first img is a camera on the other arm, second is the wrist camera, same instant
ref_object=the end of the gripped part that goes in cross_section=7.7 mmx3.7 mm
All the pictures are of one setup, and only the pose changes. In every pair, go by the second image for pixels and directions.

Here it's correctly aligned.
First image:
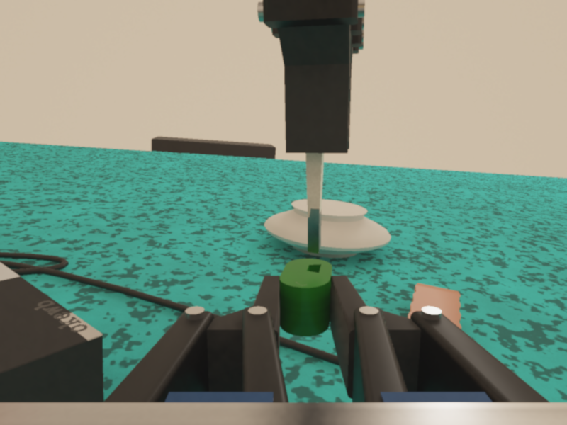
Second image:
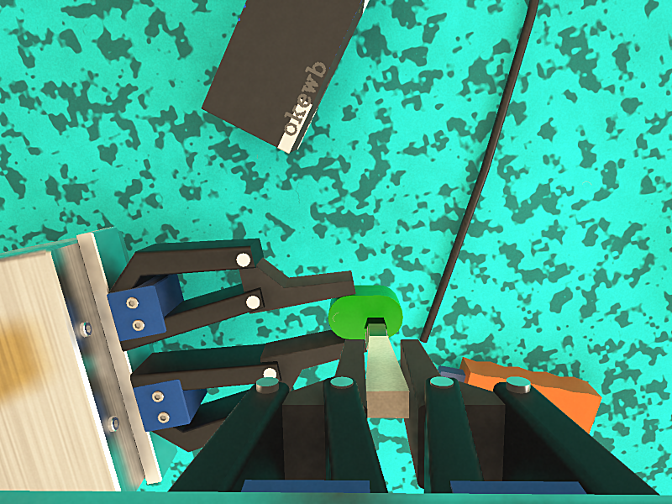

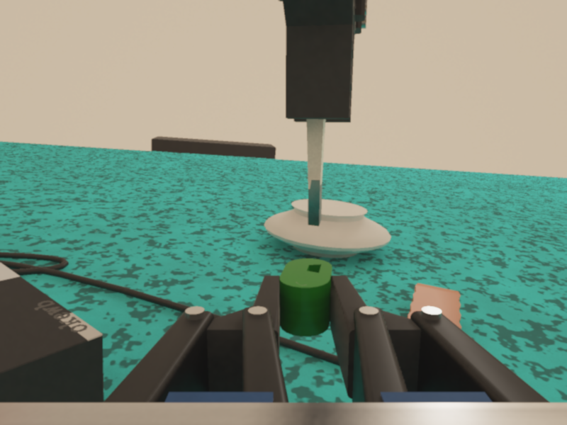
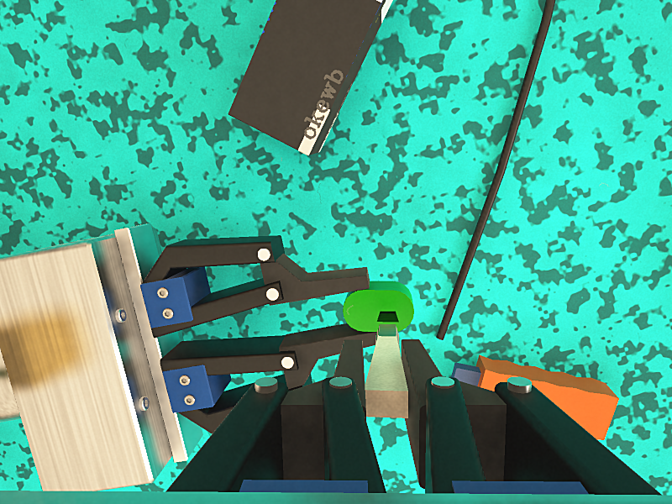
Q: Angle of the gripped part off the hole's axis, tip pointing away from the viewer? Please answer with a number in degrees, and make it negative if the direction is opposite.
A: 0
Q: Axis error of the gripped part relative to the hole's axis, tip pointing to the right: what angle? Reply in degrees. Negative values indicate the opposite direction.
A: 0
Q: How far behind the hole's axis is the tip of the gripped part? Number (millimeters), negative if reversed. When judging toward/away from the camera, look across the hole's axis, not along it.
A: 0.0
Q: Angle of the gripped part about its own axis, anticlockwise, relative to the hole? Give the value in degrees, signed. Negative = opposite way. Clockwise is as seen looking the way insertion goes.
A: 0

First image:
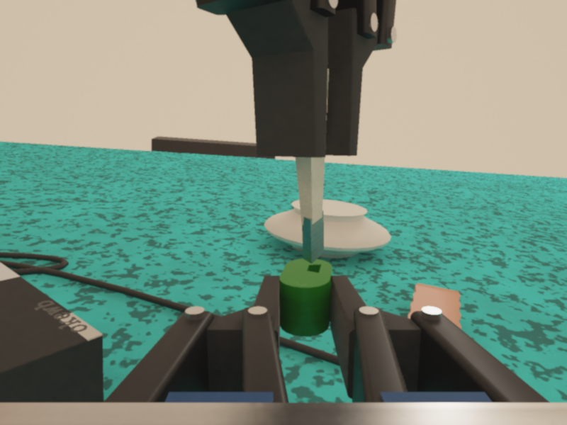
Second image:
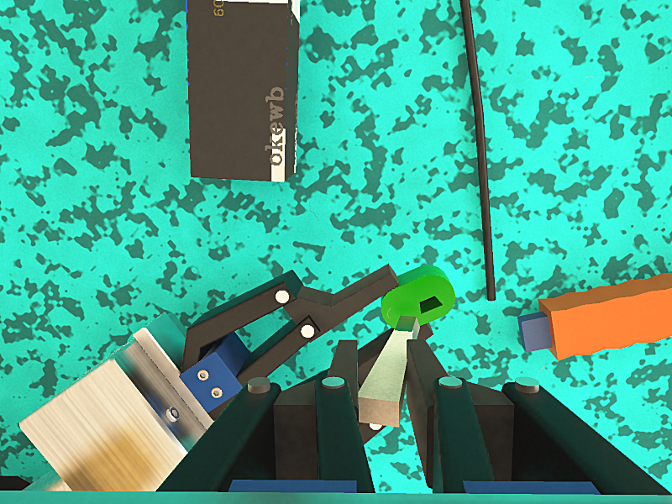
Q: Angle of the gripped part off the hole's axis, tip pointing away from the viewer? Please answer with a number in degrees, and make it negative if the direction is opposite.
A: -2
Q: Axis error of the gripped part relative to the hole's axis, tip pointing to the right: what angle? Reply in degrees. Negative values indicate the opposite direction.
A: 11
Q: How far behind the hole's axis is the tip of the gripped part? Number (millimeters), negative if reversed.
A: 2.0
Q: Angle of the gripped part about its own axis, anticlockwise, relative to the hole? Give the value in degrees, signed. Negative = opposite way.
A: -24

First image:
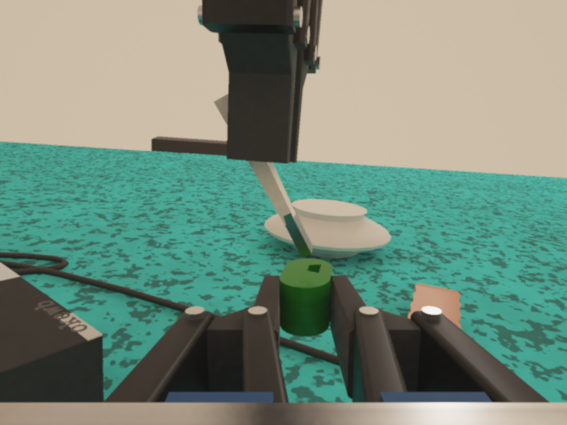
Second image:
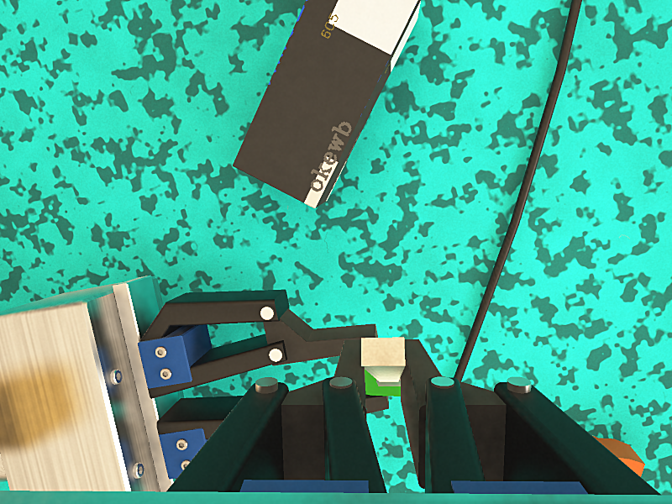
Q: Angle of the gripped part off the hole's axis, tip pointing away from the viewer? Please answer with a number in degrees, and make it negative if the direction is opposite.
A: 27
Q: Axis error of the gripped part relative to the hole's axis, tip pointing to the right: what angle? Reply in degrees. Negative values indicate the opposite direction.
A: 2
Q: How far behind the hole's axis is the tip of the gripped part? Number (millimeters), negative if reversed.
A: -1.8
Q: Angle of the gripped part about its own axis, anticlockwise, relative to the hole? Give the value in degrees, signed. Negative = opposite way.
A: 2

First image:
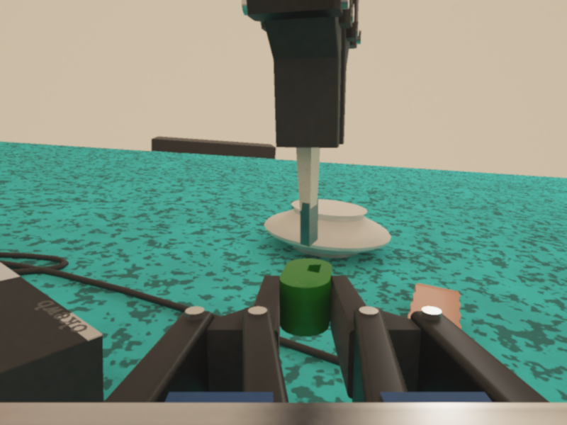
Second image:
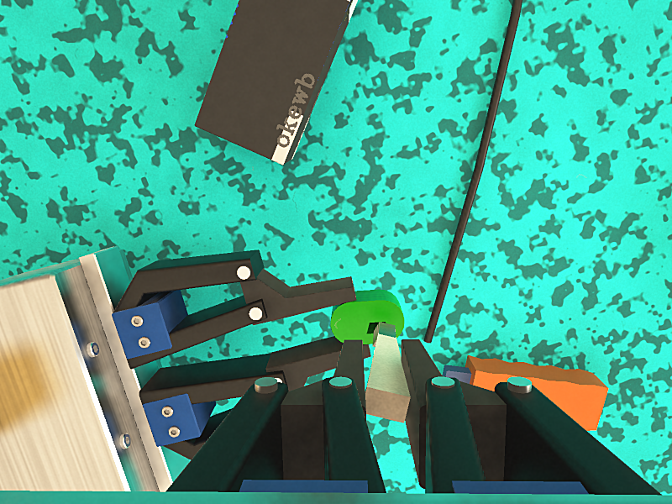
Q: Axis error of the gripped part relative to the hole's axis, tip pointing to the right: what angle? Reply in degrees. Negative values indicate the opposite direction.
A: 4
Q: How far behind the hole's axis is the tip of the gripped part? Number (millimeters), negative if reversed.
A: -1.9
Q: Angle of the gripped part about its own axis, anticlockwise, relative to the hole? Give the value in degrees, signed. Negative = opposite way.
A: -16
